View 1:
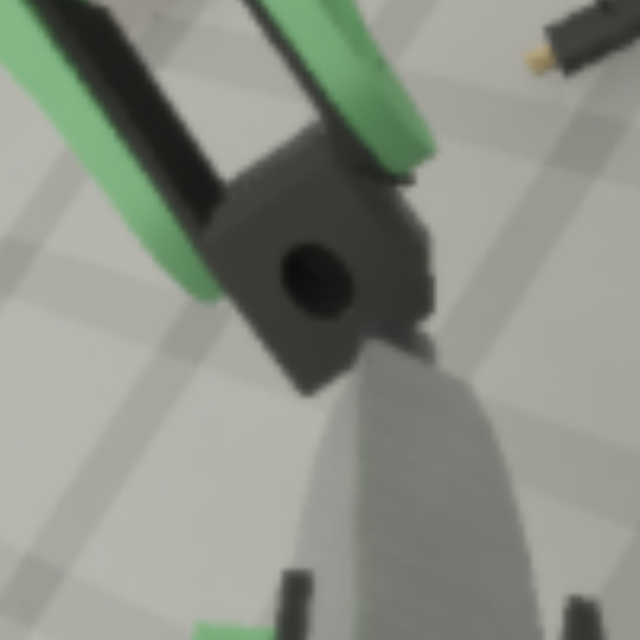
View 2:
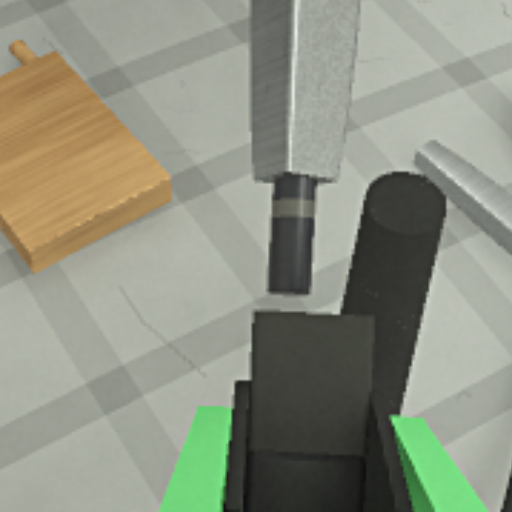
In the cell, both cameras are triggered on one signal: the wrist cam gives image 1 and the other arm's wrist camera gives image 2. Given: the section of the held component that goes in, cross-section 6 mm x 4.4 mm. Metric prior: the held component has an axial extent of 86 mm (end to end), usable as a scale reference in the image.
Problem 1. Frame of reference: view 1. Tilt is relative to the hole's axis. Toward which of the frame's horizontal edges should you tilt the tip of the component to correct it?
Toward the bottom edge
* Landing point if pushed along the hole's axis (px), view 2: (287, 313)
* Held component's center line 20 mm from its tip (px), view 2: (298, 116)

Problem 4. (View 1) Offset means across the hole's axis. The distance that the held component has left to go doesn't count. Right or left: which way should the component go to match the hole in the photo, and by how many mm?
Left, 5.8 mm
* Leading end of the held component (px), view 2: (288, 293)

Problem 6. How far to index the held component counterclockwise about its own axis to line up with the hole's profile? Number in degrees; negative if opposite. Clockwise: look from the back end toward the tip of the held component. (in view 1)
-28.6

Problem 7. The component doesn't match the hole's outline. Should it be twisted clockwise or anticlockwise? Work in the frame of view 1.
clockwise

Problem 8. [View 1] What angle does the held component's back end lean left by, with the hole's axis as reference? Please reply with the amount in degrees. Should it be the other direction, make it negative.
-0.8

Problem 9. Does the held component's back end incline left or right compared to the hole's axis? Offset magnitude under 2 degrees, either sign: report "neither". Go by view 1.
neither
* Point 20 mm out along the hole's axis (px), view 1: (307, 356)
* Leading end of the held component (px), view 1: (398, 347)
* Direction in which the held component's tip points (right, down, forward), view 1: [0.04, -0.48, 0.88]

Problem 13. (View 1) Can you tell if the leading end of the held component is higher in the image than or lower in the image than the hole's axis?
Lower

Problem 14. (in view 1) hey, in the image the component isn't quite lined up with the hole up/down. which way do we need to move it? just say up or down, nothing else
up
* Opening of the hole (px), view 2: (311, 314)
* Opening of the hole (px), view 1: (317, 281)
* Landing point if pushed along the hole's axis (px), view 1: (398, 339)
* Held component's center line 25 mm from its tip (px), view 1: (403, 468)
